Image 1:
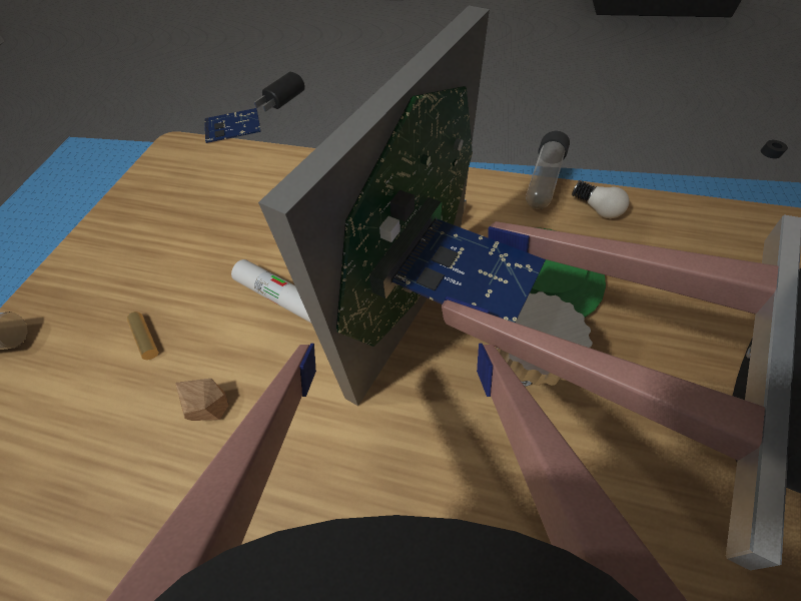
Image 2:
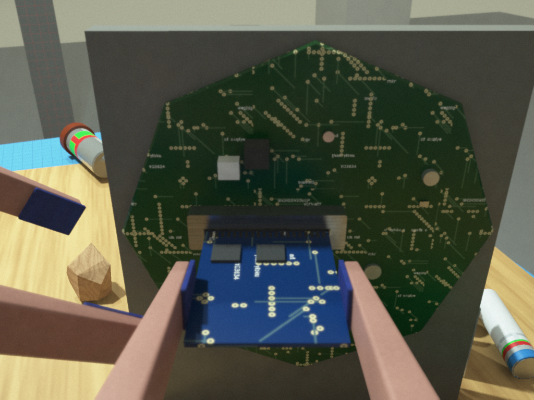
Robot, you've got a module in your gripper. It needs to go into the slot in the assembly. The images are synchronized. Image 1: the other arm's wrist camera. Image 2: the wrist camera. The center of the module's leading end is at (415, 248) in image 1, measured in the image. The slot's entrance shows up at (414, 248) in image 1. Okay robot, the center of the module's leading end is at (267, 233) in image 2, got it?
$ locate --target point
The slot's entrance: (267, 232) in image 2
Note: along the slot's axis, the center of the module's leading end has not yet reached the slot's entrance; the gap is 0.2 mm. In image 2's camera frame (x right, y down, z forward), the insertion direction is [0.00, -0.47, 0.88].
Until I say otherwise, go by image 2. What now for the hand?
It's lined up and straight, so push it straight in.
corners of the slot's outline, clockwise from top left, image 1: (436, 216), (436, 220), (391, 283), (391, 279)
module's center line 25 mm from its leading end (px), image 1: (464, 269)
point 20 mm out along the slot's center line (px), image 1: (454, 264)
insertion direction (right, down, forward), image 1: [-0.86, -0.40, 0.31]
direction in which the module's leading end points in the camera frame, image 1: [-0.86, -0.40, 0.32]
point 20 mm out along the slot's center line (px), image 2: (267, 266)
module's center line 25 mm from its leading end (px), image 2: (267, 276)
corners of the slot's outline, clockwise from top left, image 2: (204, 229), (329, 229), (329, 236), (204, 236)
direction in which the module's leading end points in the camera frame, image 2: [0.00, -0.46, 0.89]
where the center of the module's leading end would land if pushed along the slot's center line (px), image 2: (266, 232)
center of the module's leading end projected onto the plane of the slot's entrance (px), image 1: (414, 248)

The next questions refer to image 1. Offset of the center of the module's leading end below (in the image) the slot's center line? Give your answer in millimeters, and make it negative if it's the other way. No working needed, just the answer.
0.0
